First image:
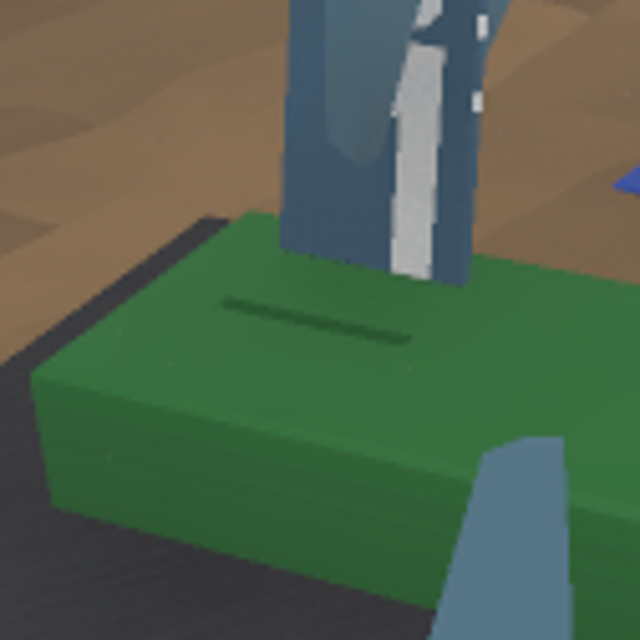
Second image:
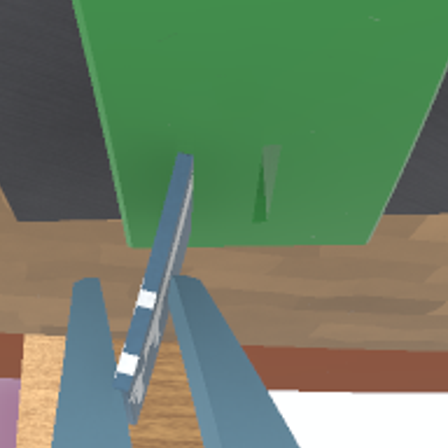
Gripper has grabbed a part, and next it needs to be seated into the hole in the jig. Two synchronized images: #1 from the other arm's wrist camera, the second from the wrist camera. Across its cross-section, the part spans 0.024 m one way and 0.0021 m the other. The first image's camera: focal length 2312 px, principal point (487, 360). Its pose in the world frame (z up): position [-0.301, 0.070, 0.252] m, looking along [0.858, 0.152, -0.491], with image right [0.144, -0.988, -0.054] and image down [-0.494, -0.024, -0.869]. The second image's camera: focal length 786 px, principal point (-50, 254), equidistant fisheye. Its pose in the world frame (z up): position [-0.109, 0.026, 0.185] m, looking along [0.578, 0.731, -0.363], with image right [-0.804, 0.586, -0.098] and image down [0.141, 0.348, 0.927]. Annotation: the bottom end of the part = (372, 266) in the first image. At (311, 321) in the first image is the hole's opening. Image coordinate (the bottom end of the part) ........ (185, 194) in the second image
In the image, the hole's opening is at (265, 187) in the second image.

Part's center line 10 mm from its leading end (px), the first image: (377, 179)
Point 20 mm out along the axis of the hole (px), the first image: (293, 154)
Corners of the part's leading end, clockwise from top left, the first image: (278, 249), (289, 246), (469, 283), (460, 287)
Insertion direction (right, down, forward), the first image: [0.05, 0.87, 0.49]
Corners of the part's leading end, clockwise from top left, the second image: (178, 151), (193, 154), (191, 229), (178, 226)
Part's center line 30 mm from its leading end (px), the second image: (129, 394)
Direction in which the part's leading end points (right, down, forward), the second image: [0.34, -0.90, 0.28]
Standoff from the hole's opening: 1.3 mm
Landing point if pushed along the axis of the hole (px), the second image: (185, 186)
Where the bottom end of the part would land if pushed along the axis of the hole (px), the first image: (373, 276)
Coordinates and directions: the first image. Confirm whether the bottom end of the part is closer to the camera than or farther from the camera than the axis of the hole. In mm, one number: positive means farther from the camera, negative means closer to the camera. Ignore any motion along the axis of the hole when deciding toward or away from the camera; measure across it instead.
9.3
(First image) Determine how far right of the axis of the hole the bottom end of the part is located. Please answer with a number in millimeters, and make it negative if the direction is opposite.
7.4
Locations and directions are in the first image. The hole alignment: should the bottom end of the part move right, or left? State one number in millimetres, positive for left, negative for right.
7.4
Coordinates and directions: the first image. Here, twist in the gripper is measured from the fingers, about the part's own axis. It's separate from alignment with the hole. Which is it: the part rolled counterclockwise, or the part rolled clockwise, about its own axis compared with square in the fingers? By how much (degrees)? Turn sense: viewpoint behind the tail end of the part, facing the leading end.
Counterclockwise, 15°
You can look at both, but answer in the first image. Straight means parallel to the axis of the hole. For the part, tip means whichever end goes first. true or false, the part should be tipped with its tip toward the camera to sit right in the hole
false
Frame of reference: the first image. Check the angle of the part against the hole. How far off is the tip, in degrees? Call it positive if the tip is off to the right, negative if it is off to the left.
-8°
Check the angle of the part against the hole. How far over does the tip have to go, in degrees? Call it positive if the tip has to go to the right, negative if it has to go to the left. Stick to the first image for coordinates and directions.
+8°
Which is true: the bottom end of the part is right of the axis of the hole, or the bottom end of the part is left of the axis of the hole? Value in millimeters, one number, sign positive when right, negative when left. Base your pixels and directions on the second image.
-11.7
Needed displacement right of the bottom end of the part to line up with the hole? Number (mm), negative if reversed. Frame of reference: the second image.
11.7
